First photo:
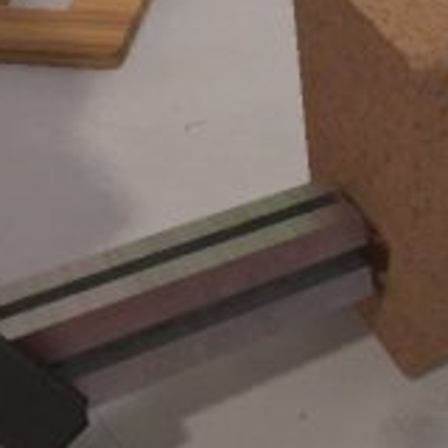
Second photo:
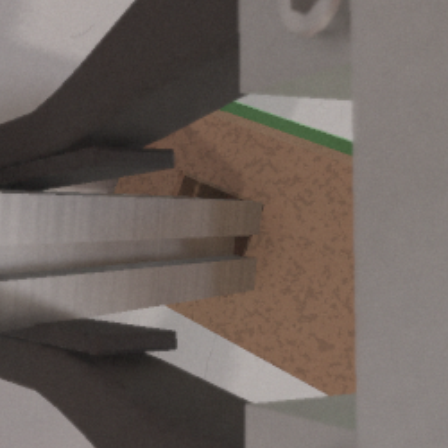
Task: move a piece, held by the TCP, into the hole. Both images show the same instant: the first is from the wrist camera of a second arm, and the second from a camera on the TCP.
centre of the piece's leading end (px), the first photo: [346, 236]
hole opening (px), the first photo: [363, 248]
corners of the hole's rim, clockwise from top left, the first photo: [338, 184], [387, 246], [388, 310], [342, 249]
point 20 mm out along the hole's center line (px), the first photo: [252, 295]
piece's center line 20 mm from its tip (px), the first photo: [229, 279]
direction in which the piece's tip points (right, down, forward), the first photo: [0.83, -0.34, 0.45]
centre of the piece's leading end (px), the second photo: [216, 241]
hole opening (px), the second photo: [203, 232]
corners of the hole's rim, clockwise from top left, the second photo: [182, 175], [259, 207], [224, 292], [152, 255]
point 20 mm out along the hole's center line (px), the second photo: [142, 232]
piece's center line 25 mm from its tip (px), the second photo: [144, 245]
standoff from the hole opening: 3.0 mm
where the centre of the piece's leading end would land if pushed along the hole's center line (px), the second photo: [224, 241]
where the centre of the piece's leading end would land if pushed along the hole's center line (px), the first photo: [362, 229]
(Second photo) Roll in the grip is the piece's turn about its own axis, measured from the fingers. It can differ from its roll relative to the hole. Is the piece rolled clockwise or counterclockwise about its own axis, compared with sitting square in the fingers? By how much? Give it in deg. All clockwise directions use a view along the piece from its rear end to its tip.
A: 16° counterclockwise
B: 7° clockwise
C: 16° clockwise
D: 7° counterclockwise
B
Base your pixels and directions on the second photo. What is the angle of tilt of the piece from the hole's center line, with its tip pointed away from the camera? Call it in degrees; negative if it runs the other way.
3
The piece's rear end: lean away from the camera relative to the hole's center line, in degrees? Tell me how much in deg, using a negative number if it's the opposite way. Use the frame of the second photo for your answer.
-3
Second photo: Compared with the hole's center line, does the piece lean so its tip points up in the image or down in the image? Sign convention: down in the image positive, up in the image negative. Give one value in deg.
-1
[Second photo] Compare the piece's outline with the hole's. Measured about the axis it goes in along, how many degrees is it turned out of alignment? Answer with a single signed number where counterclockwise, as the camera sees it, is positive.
+18 degrees
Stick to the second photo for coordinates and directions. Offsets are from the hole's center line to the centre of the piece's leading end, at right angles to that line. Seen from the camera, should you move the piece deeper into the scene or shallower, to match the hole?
Deeper
